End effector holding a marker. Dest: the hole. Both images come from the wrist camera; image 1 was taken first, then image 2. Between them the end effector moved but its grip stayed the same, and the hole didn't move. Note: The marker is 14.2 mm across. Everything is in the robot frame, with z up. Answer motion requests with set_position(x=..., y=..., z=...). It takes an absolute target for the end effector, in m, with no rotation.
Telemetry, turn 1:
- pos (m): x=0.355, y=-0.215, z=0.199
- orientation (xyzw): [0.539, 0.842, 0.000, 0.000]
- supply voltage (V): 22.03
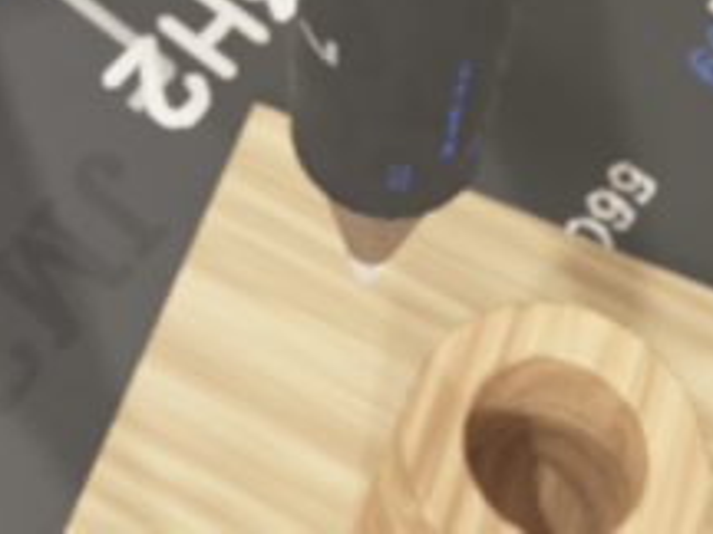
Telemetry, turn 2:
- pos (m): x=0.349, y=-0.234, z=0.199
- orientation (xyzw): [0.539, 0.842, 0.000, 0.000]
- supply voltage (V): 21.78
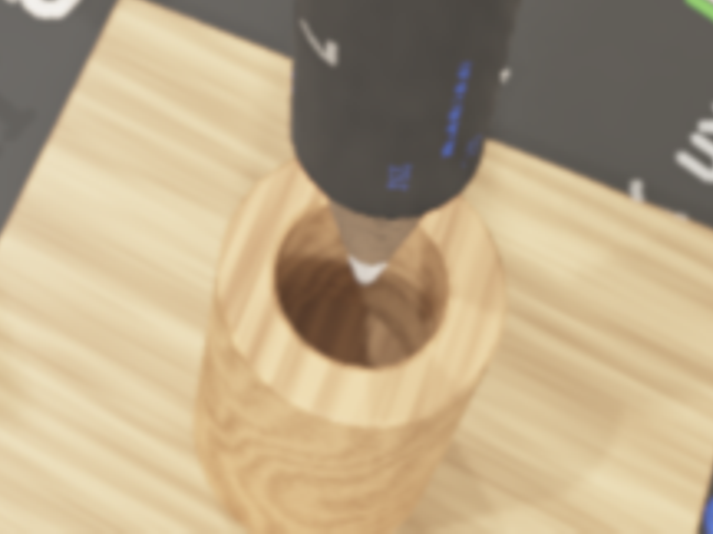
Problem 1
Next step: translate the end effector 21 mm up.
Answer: set_position(x=0.349, y=-0.234, z=0.220)
